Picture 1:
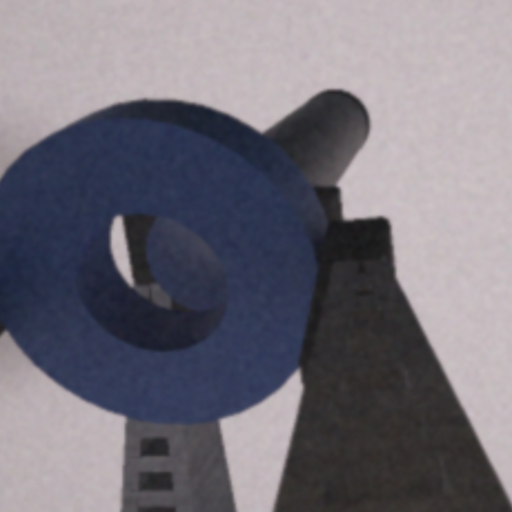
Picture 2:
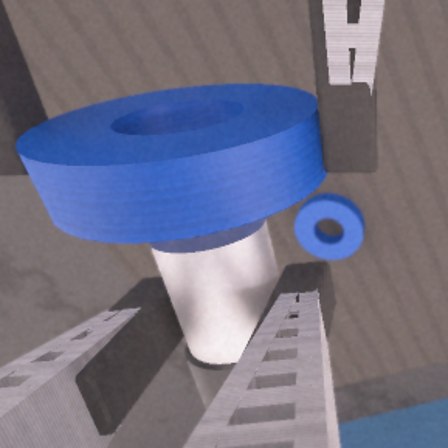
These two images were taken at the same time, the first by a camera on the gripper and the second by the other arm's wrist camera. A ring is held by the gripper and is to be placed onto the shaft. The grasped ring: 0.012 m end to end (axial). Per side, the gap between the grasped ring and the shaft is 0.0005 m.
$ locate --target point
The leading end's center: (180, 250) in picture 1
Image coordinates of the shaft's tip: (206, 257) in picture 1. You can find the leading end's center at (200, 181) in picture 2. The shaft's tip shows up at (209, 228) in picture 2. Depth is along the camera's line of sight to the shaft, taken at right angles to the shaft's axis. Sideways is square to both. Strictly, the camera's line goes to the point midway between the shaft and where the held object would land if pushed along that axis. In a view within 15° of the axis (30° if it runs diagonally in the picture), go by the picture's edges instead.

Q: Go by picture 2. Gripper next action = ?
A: Swing the ring's tail end 5° to the far side, pivoting on its leading end. Move the ring 1 mm left and 4 mm to the near side. Then slide it straight on.
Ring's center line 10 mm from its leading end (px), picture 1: (156, 279)
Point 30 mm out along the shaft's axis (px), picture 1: (125, 340)
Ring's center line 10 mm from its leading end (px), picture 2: (183, 126)
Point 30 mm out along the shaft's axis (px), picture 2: (153, 51)
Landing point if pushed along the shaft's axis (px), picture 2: (212, 220)
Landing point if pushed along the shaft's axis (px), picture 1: (198, 234)
